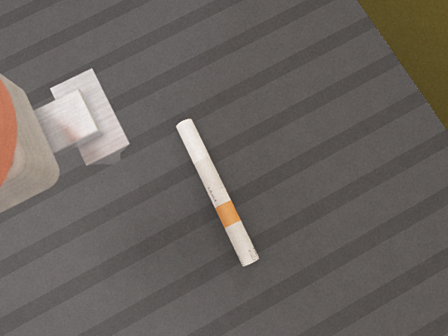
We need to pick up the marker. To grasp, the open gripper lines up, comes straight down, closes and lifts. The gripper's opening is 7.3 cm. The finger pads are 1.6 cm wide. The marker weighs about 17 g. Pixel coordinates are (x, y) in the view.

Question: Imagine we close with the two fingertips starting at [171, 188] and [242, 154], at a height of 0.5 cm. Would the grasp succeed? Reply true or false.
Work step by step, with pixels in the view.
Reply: Way in: clear.
The fingers overlap it by 1.1 cm from their tips.
Width at the pads: 1.5 cm
Once gripped, the pads press on it head-on.
Weight: about 17 g
Center of mass: [216, 190], 2.0 cm horizontally from the middle of where it's gripped
The pads can hold that.
Answer: true
